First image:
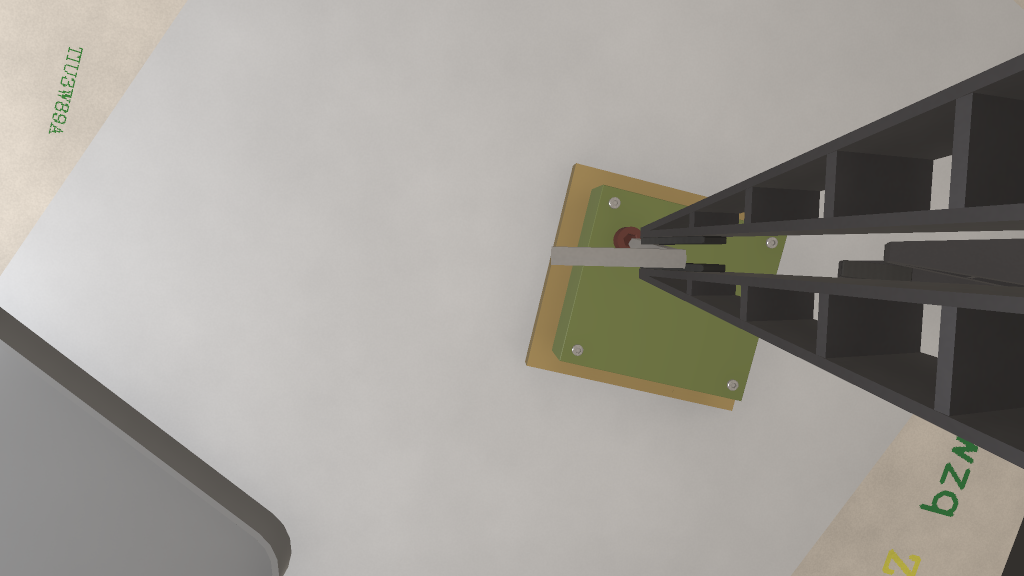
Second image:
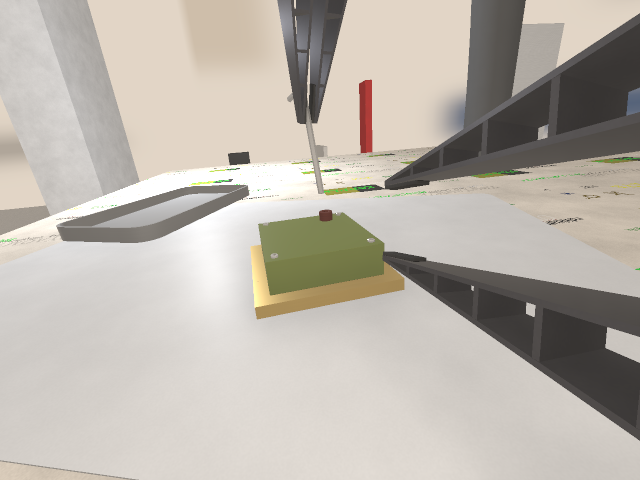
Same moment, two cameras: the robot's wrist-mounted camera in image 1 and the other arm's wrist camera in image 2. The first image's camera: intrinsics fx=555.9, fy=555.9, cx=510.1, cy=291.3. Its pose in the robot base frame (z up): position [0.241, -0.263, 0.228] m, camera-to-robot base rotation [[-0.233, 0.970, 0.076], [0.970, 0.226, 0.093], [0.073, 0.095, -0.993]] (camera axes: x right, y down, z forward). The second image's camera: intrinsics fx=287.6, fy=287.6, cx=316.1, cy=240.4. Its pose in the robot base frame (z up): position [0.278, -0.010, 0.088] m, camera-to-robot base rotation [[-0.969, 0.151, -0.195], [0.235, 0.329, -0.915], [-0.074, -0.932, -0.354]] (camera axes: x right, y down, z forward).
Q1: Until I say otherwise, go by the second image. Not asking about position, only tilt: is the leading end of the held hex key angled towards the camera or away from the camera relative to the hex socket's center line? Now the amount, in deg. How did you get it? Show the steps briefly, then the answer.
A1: If it were straight, the held hex key would be seen about 78° from end-on
It's seen about 87° from end-on
Its rear end leans 87 - 78 = 9° away from the camera, so its leading end points towards the camera
Answer: towards, 9°
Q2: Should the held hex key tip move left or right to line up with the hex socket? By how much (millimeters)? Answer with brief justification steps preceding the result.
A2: Leading end at [321, 193], hex socket at [325, 211]
Gap along the axis ≈ 12.7 mm
Pushed straight in, it lands at [322, 210]
Its miss has a component of 2.9 px left
Scale that way ≈ 1.37 px/mm
Offset = 2.9 / 1.37 = 2.1 mm
Answer: right, 2.1 mm
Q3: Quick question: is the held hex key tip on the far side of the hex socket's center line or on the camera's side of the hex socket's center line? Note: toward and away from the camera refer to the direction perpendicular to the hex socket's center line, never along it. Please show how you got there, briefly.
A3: The second image: leading end at [321, 193], hex socket at [325, 211]
The first image: leading end at [634, 243], hex socket at [630, 240]
Let g be the gap along the axis, d the offset away from the second image's camera, and s the offset to the right in the second image
s ≈ -2.2 mm
In the second image it looks 12.7 mm out along the axis: 0.97 g + 0.26 d = 12.7
In the first image it looks 1.3 mm out along the axis: 0.28 g - 0.86 d + 0.43 s = 1.3
Solving: g = 12.7 mm, d = 1.5 mm
Answer: far side
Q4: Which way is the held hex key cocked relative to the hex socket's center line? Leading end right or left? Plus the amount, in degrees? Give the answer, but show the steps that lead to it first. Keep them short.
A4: Leading end at [321, 193]
50 mm back along its center line: [308, 120]
If it were straight, that would be at [316, 118]
The difference has a component of 8.4 px left
At about 1.49 px/mm, that's 8.4 / 1.49 = 5.6 mm
Its rear end leans asin(5.6 / 50) = 6° that way, so its leading end points right
Answer: right, 6°
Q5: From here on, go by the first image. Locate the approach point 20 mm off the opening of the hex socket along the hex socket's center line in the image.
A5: [649, 240]
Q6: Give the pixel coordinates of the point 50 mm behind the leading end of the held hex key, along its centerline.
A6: [657, 252]
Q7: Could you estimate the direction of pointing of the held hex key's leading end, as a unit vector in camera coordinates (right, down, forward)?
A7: [0.11, -0.13, 0.99]
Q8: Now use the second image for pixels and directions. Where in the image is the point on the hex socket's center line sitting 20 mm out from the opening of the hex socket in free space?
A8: [323, 183]
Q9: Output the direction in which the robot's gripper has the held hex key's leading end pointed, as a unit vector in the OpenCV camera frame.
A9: [0.18, 0.96, 0.21]
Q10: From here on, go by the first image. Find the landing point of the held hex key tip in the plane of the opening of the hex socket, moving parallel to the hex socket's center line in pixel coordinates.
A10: [624, 243]
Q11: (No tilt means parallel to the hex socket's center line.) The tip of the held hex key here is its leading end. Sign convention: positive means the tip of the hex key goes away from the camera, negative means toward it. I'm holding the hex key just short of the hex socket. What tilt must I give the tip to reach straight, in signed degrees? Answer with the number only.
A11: -10
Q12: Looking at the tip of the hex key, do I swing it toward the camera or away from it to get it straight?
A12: Toward
